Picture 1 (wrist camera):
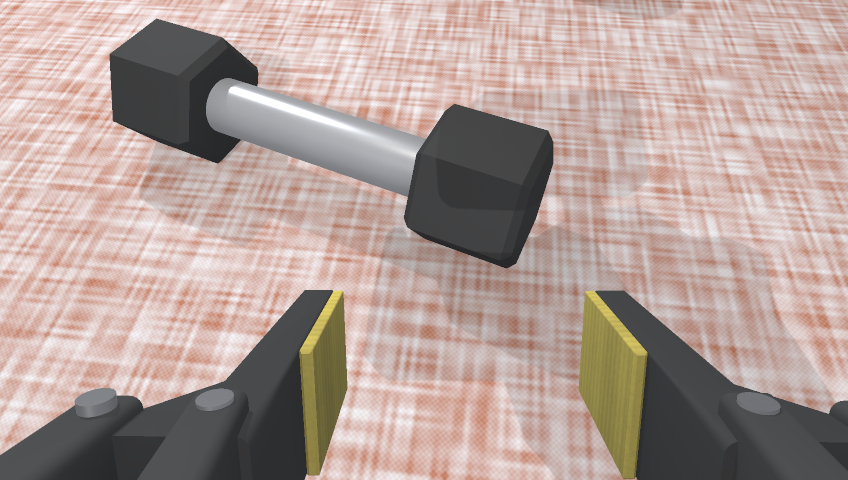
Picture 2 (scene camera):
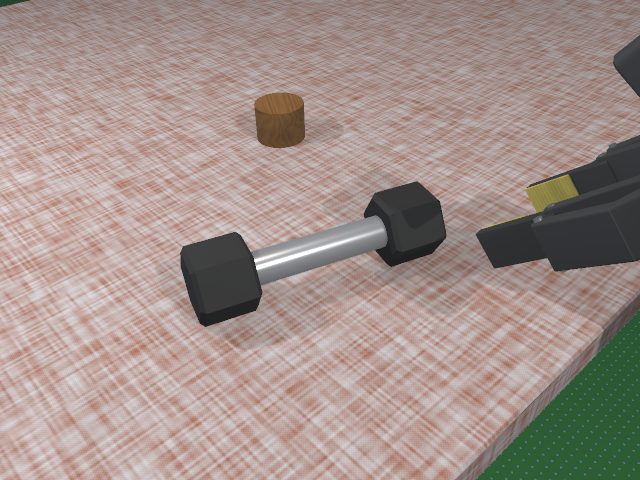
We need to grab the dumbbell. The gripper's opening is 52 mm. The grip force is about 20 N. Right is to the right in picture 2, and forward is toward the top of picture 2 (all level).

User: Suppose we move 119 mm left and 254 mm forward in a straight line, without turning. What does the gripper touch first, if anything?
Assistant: Nothing
